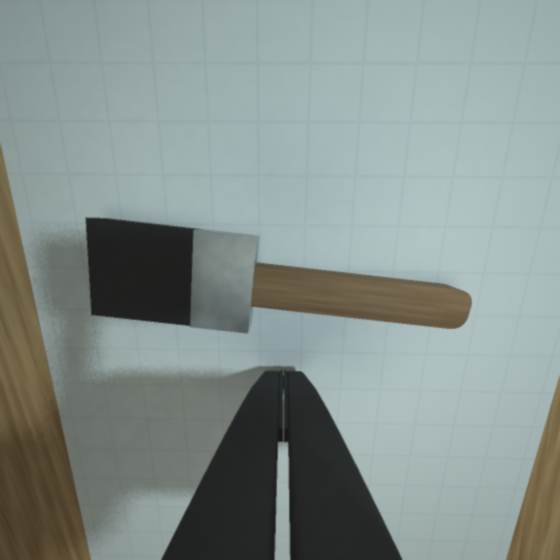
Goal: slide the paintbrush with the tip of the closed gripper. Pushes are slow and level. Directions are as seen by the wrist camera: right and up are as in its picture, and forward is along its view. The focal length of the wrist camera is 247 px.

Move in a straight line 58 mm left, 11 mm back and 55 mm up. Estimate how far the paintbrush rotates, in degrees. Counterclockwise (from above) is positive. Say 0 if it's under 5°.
-16
